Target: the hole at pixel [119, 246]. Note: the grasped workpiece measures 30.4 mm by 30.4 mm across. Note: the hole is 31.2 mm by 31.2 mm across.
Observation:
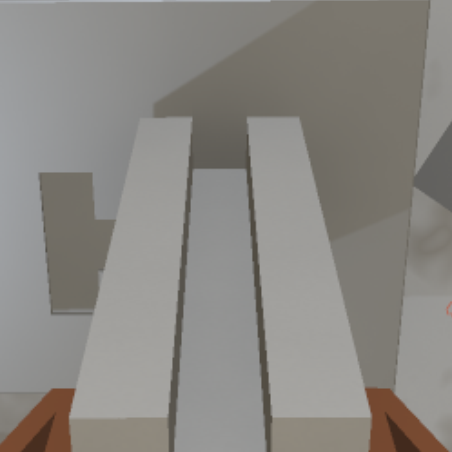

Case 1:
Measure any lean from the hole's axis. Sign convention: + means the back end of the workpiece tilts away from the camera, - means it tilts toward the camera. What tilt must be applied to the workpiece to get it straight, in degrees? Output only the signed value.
-2
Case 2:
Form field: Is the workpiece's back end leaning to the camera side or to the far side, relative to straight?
The back end leans 2° to the far side.
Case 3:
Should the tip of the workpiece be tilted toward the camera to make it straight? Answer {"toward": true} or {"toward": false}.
{"toward": false}
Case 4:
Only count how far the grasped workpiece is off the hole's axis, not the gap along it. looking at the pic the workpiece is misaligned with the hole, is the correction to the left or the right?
to the left
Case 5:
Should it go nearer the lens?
No
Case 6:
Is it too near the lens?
Yes
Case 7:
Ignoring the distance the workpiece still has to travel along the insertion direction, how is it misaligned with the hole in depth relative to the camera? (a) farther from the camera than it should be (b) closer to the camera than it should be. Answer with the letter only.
b
